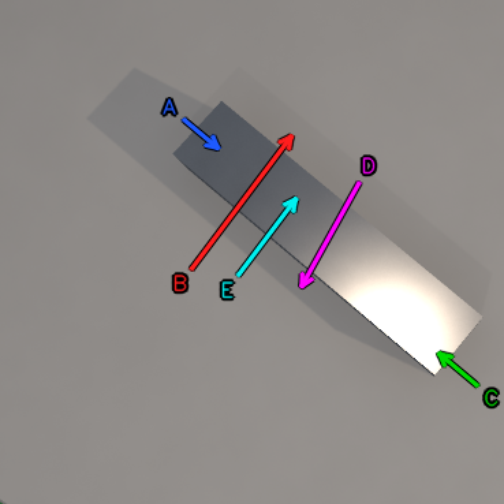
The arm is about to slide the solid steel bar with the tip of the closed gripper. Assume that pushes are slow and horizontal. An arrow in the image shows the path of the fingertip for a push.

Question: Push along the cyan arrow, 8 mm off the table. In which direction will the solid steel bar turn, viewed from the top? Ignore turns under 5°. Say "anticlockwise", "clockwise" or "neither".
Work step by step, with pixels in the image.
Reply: The push goes from (238, 274) to (295, 199).
In the image, it goes mostly up.
The center of mass is at (328, 239).
The push's line passes left of the center of mass.
Pushing up, left of the center of mass, turns it clockwise.
Answer: clockwise
